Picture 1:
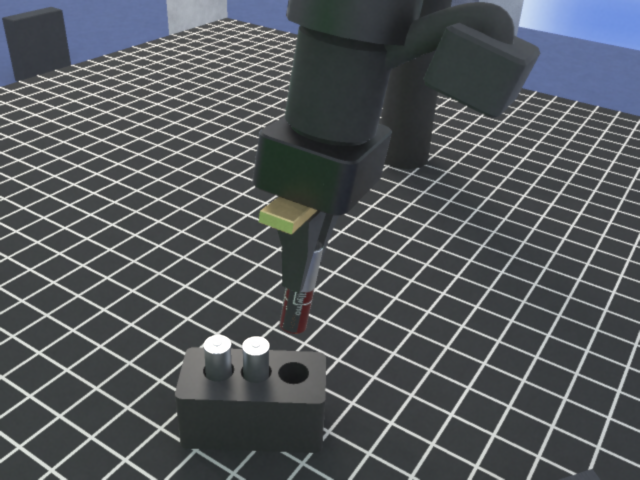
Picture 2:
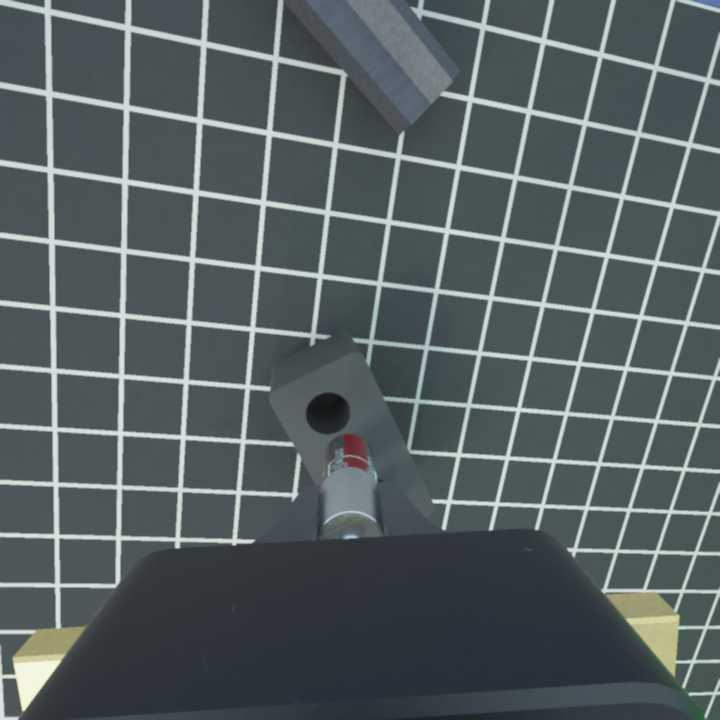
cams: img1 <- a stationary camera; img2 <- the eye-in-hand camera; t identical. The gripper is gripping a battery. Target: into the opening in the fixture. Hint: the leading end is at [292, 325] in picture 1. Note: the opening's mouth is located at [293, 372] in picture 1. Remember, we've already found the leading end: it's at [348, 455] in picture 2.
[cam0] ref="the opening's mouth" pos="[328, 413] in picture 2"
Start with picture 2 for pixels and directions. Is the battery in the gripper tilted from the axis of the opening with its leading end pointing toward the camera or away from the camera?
away
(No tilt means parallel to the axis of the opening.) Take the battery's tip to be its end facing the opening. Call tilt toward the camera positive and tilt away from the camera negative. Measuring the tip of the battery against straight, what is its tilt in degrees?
-7°
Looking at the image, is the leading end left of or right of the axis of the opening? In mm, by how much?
right, 3 mm
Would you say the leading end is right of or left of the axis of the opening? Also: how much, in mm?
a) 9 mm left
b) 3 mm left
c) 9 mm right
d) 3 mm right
d
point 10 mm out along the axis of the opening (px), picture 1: [294, 359]
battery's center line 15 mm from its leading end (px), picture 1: [297, 302]
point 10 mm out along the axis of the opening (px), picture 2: [330, 423]
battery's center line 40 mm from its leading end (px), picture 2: [350, 520]
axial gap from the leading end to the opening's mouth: 37 mm
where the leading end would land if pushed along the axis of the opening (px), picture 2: [336, 412]
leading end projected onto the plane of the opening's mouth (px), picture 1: [291, 376]
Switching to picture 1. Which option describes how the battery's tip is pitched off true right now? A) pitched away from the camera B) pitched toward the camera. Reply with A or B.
B
